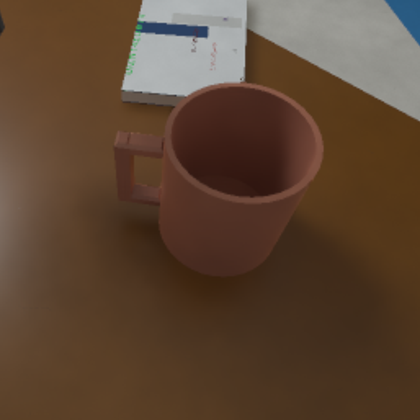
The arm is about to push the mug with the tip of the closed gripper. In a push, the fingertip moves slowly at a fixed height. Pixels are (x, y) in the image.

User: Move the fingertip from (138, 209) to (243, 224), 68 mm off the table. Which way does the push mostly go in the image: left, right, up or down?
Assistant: right

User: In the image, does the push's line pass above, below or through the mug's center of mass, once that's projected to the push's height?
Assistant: Below it

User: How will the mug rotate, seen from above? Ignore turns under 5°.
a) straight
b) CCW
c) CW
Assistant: b
